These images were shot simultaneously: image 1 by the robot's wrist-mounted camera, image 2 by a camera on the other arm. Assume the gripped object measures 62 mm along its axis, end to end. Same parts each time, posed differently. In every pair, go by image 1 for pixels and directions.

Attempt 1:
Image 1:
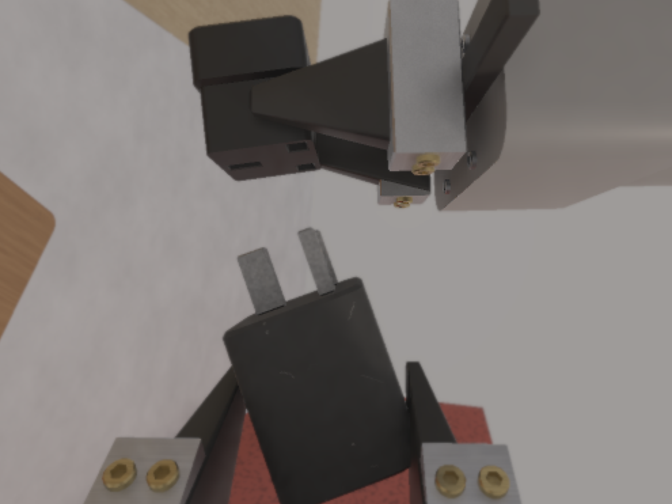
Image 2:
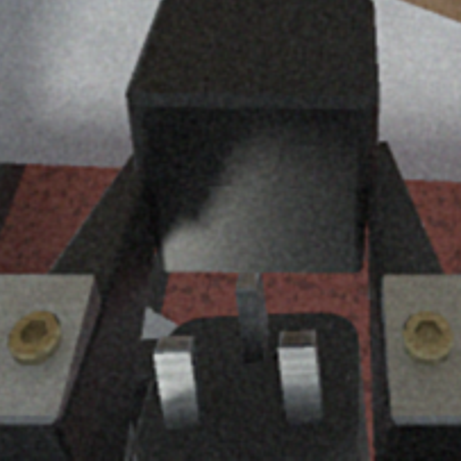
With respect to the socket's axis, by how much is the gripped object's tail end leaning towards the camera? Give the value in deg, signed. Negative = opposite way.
-3

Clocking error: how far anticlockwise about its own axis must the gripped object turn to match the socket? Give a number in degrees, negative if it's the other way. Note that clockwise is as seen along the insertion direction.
-1

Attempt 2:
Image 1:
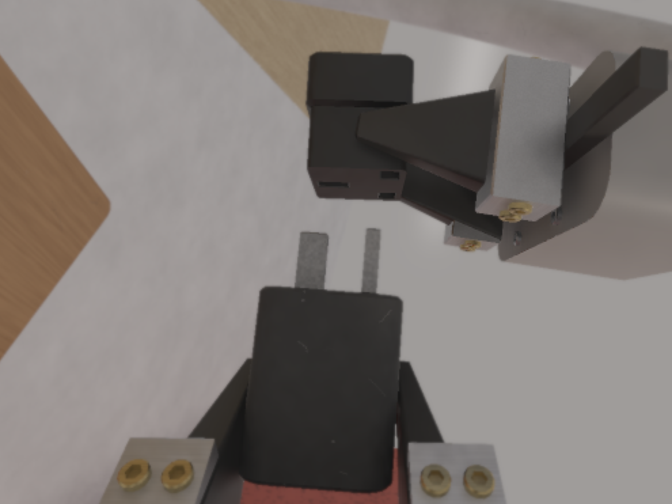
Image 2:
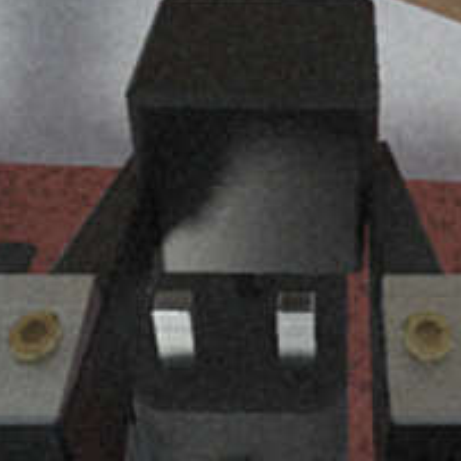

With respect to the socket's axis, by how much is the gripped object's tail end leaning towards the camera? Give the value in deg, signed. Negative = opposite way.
-1

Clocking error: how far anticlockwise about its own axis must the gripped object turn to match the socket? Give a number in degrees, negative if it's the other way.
0

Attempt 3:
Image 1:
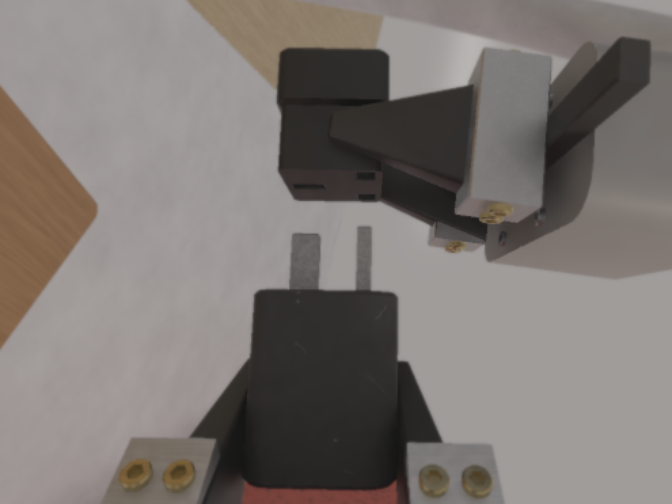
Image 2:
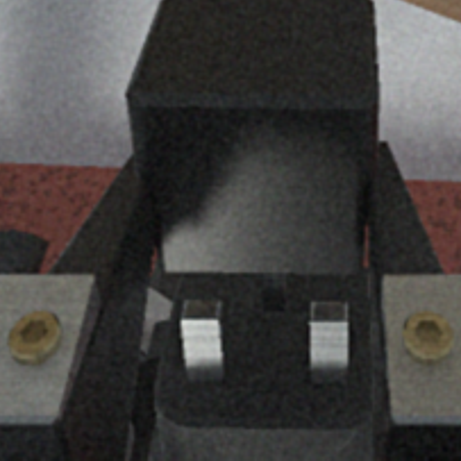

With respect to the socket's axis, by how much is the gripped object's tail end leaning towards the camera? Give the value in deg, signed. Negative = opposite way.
0

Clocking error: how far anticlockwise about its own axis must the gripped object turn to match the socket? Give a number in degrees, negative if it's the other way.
0
